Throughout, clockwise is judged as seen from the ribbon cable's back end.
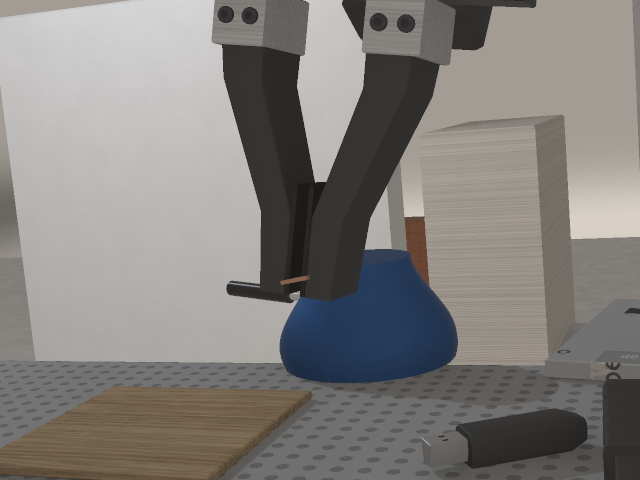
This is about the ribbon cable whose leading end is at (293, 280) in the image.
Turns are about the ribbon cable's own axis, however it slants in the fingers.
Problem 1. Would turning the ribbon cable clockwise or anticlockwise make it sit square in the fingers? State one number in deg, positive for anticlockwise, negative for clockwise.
+19
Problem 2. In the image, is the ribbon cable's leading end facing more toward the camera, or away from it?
toward
